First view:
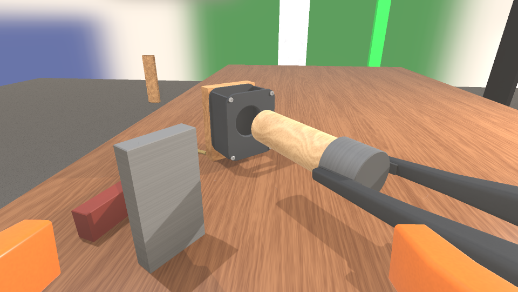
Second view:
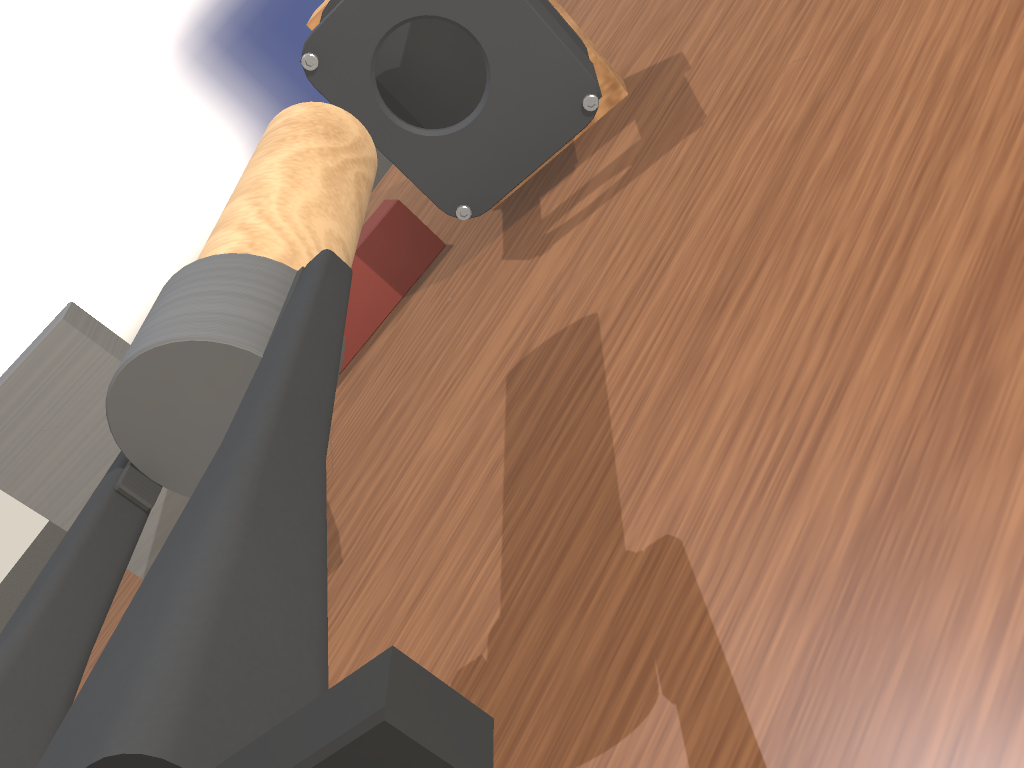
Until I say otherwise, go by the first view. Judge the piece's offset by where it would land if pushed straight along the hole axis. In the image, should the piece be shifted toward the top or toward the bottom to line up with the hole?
Toward the bottom
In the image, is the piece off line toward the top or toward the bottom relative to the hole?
Toward the top
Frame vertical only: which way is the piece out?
Toward the top
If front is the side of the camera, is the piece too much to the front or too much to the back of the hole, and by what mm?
Too much to the front, 26.8 mm.
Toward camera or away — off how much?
26.8 mm toward the camera.
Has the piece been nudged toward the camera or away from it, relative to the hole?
Toward it
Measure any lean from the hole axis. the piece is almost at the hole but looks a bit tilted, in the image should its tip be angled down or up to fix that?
its tip should be angled down.
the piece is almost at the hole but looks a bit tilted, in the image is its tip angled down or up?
its tip is angled up.
